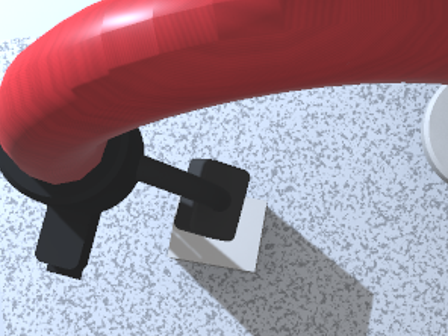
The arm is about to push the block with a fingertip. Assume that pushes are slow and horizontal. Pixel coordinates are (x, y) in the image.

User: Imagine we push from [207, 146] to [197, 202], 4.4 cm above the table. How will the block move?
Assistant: It slides, and turns counterclockwise by about 15° (seen from above).

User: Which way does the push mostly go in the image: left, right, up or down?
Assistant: down
